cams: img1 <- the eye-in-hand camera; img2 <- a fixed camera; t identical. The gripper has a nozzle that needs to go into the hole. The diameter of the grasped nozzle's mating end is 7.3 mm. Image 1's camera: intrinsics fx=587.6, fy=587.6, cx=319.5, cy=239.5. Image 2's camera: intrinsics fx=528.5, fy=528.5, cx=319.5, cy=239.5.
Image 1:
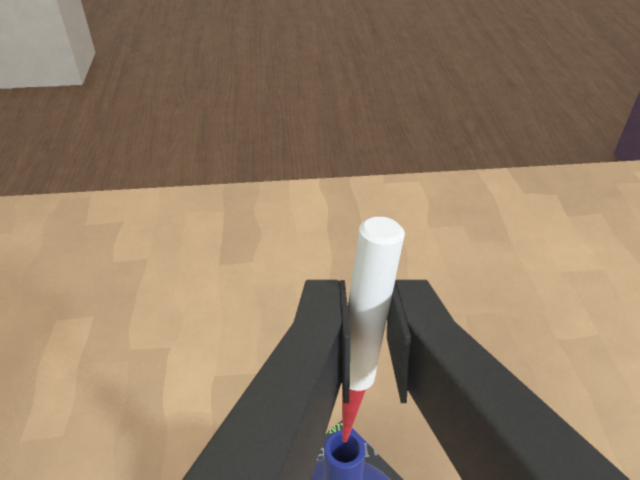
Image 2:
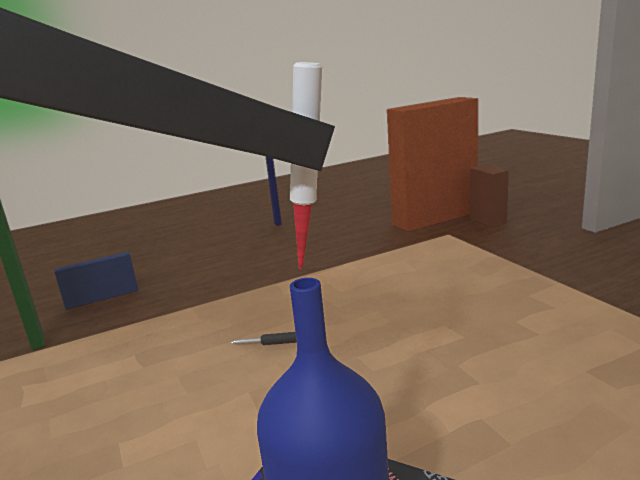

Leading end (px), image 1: [344, 439]
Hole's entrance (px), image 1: [344, 448]
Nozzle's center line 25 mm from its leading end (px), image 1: [354, 384]
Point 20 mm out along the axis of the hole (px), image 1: [346, 414]
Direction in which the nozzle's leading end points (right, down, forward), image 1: [-0.08, 0.80, 0.60]
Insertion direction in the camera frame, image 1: [0.00, 0.72, 0.69]
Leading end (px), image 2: [300, 268]
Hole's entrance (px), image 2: [304, 283]
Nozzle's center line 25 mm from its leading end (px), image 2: [302, 208]
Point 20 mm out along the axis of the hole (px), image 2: [299, 237]
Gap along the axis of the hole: 7.0 mm
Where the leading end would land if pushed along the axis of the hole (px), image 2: [302, 284]
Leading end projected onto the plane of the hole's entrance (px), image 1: [344, 451]
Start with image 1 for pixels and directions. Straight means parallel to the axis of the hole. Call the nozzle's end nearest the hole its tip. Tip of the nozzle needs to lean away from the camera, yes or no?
Yes
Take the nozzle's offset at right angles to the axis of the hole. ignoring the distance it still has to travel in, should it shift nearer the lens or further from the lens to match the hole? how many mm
further from the lens, 1.0 mm
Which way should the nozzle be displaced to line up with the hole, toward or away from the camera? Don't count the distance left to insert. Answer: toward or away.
away
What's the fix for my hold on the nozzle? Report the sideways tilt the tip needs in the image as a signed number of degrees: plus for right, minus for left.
4.0°
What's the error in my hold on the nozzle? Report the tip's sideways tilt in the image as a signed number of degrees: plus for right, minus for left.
-4.0°
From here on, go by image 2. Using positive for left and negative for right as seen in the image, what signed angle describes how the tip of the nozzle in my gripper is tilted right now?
7.9°
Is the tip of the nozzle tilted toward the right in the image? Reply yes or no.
no
